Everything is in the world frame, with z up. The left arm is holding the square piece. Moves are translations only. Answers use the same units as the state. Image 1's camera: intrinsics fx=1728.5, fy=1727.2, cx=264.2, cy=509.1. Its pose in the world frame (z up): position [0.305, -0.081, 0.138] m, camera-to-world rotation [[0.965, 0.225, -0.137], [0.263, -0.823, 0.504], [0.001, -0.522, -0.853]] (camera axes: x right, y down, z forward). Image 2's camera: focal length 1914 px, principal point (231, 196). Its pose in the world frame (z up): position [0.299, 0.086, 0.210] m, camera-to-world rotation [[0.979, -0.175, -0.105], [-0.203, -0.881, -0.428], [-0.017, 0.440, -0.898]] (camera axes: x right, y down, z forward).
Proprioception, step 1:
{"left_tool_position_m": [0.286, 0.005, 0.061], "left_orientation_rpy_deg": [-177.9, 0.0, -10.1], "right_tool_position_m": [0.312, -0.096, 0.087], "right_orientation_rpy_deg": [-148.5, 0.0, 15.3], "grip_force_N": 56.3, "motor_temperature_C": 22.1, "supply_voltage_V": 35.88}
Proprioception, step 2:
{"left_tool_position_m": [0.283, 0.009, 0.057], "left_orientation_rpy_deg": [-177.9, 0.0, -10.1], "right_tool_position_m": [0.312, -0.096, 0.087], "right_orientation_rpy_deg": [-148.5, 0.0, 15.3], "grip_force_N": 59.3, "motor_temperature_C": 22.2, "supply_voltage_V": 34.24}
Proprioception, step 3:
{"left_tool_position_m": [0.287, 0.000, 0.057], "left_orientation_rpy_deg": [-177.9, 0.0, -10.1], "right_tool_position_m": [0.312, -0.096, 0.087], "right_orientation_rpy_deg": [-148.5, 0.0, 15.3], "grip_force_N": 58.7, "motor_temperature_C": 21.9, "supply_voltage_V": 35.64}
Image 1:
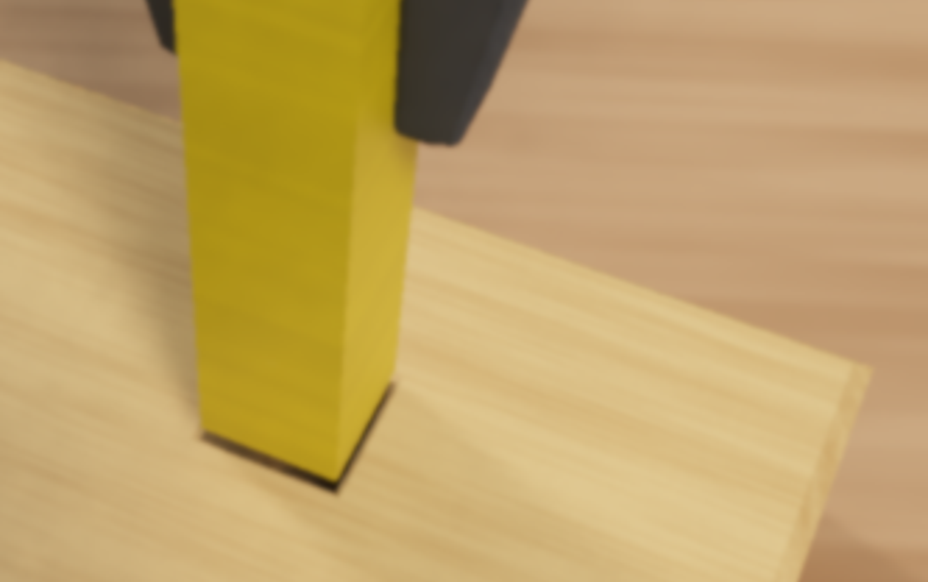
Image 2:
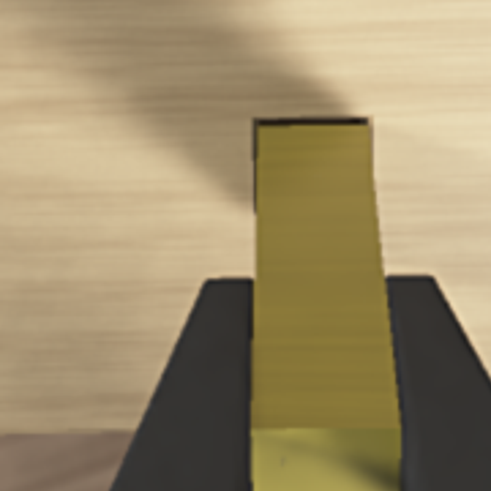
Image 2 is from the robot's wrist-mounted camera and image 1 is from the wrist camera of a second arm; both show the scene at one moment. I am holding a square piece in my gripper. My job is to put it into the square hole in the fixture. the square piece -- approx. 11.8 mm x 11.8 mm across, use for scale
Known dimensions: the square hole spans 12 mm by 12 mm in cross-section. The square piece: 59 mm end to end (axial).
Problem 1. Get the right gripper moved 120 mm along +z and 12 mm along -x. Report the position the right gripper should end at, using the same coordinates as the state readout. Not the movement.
[0.300, -0.096, 0.207]

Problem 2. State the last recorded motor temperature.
21.9 C
